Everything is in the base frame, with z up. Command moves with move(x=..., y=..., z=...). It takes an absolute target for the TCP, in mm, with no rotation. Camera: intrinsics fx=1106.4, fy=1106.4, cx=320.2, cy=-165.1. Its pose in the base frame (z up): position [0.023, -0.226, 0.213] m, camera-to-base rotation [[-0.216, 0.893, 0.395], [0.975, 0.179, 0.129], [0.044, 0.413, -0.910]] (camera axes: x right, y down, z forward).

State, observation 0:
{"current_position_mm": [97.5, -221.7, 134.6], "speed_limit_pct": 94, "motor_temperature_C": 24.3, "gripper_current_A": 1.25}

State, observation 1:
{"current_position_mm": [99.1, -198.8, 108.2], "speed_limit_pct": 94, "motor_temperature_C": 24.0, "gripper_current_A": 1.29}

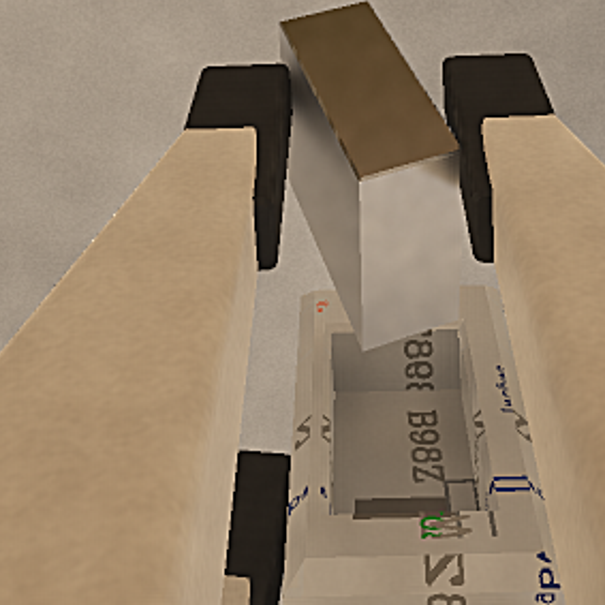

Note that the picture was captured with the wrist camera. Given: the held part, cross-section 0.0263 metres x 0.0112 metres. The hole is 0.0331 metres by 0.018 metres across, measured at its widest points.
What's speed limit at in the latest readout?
94%

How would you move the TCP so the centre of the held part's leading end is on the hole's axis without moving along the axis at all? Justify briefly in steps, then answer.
Now at [99.1, -198.8, 108.2]
Move by [0.1, 3.8, -4.2]
x: 99.1 + 0.1 = 99.2
y: -198.8 + 3.8 = -195.0
z: 108.2 - 4.2 = 104.0
Answer: move(x=99.2, y=-195.0, z=104.0)
